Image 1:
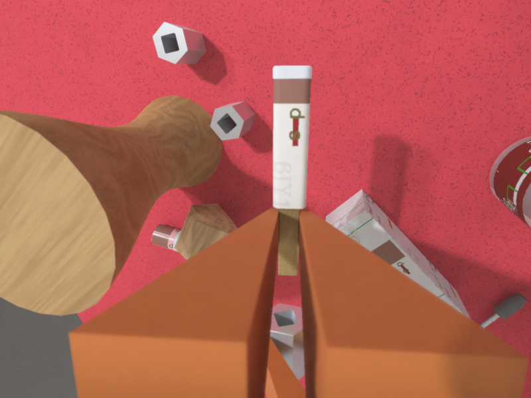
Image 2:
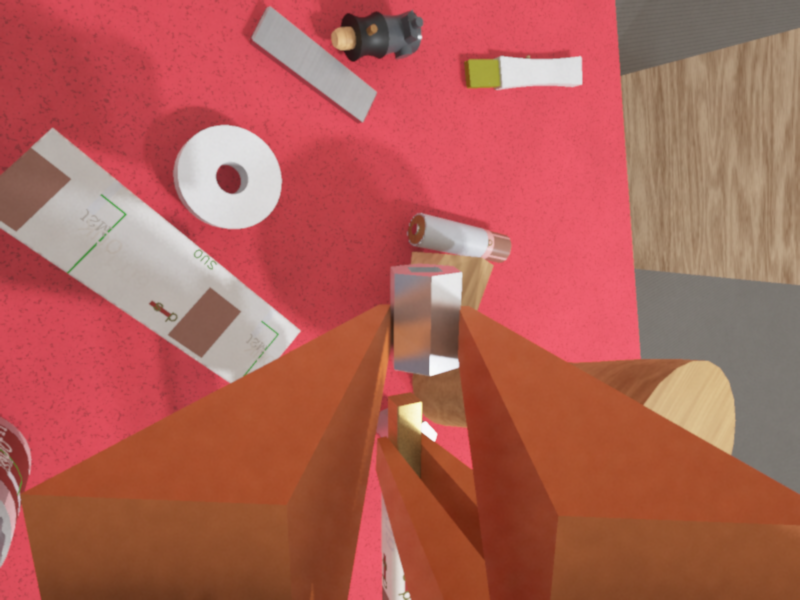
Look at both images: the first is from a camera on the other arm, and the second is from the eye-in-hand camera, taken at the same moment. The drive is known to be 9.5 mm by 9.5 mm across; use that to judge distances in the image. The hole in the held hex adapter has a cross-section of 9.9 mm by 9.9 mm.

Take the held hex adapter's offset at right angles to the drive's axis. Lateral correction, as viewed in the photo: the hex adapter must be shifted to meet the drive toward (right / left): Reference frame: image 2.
Left

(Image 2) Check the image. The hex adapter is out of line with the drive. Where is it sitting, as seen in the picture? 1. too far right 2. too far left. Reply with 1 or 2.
1

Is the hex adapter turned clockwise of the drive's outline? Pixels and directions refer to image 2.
Yes.

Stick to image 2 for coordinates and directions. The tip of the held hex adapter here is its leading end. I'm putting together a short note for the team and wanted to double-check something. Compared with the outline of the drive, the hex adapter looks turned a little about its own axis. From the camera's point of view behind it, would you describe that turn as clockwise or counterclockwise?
Clockwise

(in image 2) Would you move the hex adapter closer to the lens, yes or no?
No
